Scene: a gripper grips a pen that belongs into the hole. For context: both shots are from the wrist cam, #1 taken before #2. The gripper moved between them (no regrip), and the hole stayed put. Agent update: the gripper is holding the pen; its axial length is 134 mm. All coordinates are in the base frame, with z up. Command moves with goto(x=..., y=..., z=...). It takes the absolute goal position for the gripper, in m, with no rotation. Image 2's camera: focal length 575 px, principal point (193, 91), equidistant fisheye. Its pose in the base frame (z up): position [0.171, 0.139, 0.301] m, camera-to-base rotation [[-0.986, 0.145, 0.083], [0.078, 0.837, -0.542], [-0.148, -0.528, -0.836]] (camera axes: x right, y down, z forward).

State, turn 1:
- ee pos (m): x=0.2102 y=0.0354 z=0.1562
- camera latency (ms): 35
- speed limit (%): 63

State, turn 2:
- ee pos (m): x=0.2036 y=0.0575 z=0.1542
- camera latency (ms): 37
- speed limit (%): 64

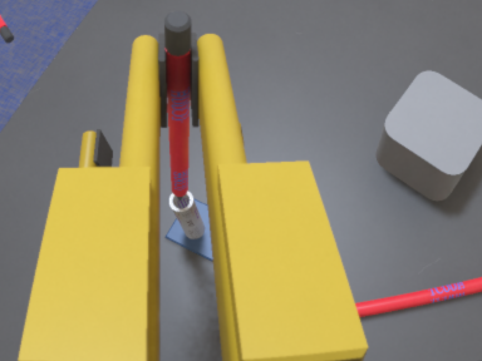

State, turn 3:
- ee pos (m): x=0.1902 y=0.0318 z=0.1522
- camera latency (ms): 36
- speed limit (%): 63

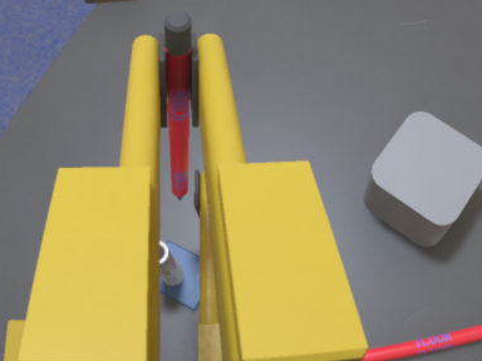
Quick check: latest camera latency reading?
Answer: 36 ms
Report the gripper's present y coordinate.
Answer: 0.0318
